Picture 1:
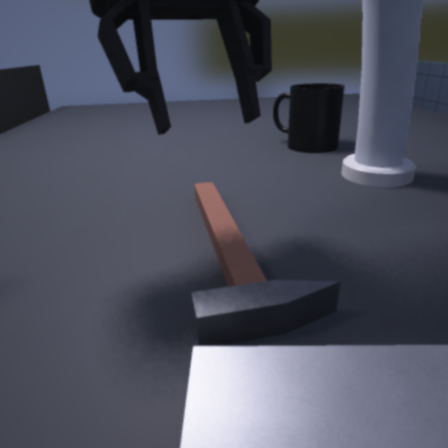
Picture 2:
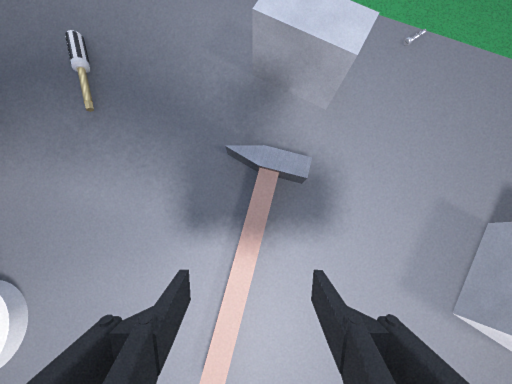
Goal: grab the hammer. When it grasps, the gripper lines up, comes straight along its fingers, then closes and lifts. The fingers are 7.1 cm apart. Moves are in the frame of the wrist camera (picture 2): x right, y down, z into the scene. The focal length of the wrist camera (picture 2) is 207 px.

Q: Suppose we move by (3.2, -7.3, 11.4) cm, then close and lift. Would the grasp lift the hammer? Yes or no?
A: Yes

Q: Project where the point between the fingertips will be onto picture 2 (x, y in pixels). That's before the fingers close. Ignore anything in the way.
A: (281, 175)

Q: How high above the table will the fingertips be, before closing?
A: 1.2 cm
